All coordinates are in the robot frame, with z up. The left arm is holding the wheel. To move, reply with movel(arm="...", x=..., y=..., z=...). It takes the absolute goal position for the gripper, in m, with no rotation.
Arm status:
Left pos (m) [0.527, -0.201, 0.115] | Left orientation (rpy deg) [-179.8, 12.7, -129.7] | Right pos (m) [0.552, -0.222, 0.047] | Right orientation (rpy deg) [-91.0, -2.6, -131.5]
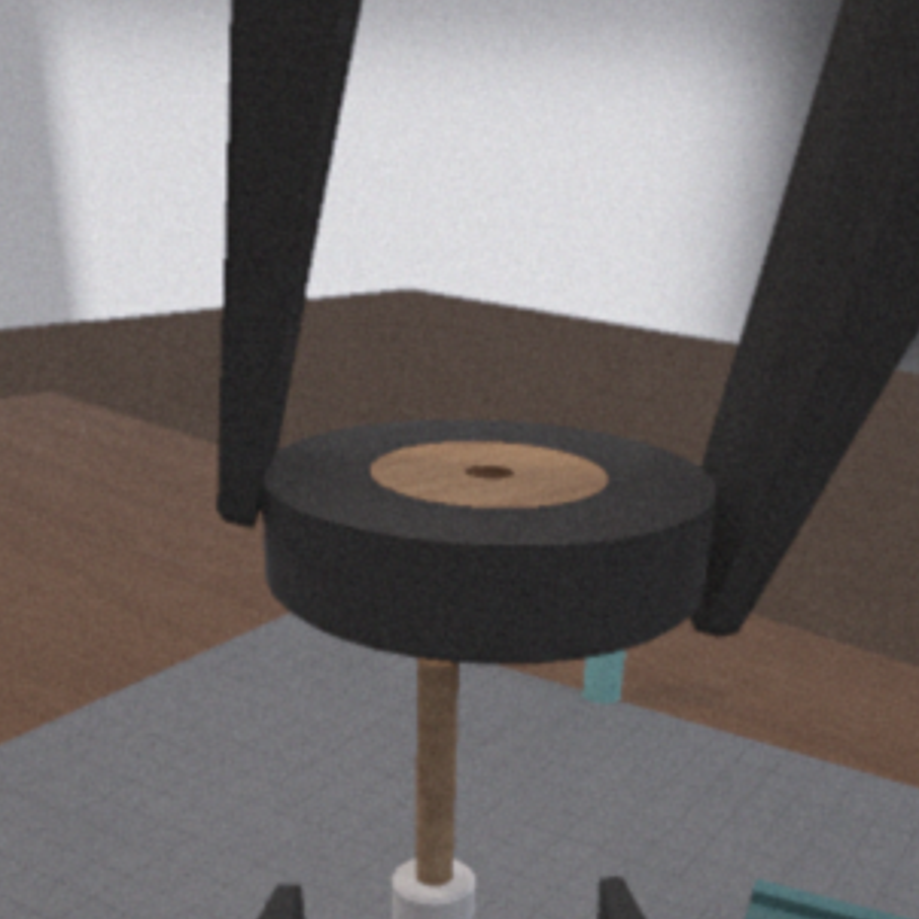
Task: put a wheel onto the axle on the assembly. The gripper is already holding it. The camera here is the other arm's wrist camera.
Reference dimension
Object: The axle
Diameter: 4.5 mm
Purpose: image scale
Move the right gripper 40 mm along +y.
movel(arm="right", x=0.552, y=-0.182, z=0.047)
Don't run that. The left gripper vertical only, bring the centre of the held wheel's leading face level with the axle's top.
movel(arm="left", x=0.527, y=-0.201, z=0.105)
